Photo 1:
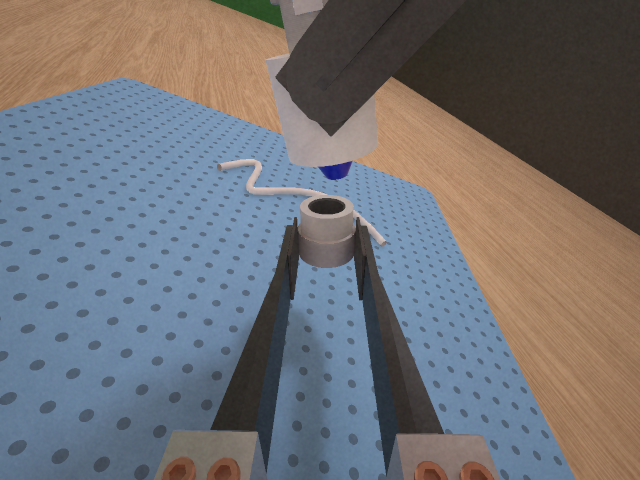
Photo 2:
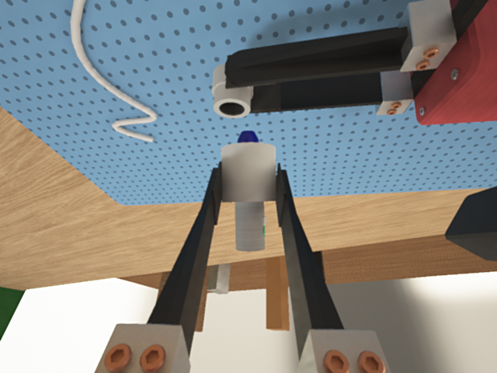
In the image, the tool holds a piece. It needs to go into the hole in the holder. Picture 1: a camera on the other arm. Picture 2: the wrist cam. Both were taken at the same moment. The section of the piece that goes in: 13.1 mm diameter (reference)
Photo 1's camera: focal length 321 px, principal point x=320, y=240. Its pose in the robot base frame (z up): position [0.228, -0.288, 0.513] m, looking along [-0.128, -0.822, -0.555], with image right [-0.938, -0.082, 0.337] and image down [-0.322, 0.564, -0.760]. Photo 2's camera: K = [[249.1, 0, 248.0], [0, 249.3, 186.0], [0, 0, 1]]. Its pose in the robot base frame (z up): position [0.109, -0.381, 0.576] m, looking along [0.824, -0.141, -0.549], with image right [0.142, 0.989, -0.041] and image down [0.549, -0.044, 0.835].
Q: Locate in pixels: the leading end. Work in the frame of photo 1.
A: x=337, y=175
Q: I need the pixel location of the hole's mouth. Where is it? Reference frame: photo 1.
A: x=326, y=205
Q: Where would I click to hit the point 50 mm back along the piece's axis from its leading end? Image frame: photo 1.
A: x=311, y=14
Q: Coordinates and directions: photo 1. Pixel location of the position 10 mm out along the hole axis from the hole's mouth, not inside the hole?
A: x=326, y=184
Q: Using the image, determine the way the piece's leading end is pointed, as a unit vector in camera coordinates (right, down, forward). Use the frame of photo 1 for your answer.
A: [0.18, 0.83, 0.53]
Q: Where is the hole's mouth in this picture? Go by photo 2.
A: x=231, y=109
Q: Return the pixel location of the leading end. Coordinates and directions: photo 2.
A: x=247, y=132
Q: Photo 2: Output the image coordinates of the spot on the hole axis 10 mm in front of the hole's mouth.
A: x=231, y=123
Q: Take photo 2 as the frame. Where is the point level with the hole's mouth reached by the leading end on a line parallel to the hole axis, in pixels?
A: x=248, y=104
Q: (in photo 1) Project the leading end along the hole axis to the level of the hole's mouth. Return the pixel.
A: x=335, y=218
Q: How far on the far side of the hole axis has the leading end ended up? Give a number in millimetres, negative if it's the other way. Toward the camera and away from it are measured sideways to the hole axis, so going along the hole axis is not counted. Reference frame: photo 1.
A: -11.7
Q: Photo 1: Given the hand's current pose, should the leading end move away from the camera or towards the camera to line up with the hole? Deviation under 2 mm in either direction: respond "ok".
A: away
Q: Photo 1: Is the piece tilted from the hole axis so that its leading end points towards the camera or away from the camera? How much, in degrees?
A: away, 1°
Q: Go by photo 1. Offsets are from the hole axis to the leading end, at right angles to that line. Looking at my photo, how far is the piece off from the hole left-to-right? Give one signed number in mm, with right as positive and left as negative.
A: +3.9 mm
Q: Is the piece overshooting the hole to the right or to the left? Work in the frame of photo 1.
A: right
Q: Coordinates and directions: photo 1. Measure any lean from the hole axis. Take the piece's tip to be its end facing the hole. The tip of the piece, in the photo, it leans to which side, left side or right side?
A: right
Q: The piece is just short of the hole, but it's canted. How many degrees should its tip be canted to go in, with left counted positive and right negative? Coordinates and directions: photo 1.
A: +10°
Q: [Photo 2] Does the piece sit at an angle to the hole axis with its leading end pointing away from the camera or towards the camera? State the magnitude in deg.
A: towards, 9°
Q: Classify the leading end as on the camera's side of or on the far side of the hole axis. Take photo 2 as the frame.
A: camera's side
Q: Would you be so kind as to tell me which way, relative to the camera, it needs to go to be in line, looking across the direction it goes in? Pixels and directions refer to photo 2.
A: Away from the camera
